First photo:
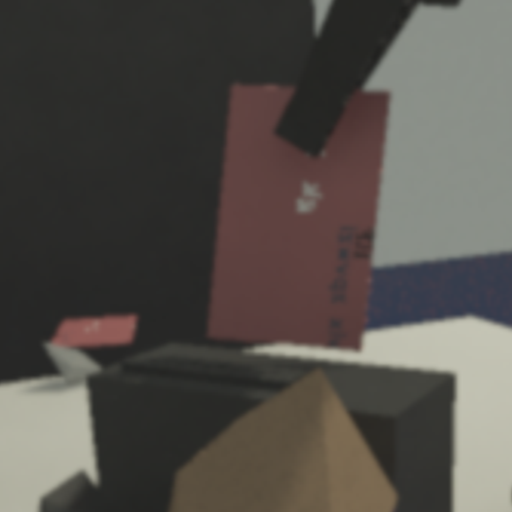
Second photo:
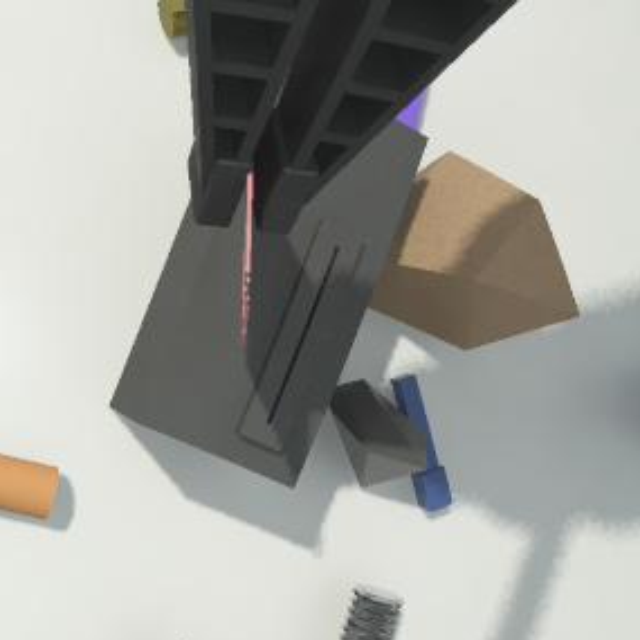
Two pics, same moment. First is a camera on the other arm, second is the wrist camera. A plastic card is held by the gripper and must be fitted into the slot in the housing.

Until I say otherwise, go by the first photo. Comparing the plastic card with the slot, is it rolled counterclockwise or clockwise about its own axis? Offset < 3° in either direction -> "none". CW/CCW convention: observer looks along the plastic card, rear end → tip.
counterclockwise
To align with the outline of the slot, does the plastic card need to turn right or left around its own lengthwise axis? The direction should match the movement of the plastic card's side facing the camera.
left
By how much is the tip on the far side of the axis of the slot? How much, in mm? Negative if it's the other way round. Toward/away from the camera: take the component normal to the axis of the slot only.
13.3
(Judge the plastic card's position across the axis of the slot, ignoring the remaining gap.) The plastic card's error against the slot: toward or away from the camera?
Away
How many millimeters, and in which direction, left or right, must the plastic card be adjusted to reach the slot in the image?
24.8 mm, left
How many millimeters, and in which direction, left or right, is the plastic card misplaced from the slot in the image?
24.8 mm, right
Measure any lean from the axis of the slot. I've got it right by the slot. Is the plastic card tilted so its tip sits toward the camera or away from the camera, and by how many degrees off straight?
Tip toward the camera, 14°
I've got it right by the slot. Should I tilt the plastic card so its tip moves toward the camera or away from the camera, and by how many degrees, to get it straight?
Tip away from the camera, 14°
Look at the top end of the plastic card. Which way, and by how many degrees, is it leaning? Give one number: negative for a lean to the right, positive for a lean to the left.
-9°
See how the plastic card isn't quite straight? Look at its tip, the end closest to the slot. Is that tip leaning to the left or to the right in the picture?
Left
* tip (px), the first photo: (283, 344)
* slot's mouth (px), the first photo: (210, 365)
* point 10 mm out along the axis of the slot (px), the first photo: (208, 336)
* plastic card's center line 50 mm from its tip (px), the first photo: (299, 196)
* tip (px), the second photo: (245, 251)
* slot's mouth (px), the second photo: (304, 334)
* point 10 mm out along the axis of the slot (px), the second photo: (316, 334)
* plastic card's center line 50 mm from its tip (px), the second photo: (248, 207)
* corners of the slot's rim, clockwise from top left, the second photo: (334, 249), (338, 251), (271, 421), (267, 419)
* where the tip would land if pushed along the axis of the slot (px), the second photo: (243, 252)
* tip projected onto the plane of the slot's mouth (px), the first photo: (283, 352)
